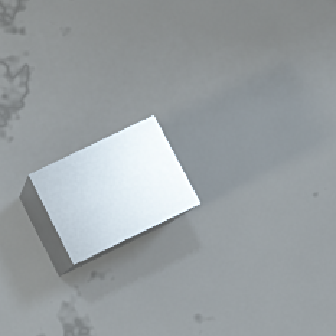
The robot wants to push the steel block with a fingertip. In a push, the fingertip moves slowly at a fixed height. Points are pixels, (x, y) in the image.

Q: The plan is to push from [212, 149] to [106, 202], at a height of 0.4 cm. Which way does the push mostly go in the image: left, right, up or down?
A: left

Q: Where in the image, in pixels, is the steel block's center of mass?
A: [103, 200]

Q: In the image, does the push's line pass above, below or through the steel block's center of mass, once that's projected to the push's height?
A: Through it

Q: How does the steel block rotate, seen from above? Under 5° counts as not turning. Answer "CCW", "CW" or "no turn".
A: no turn
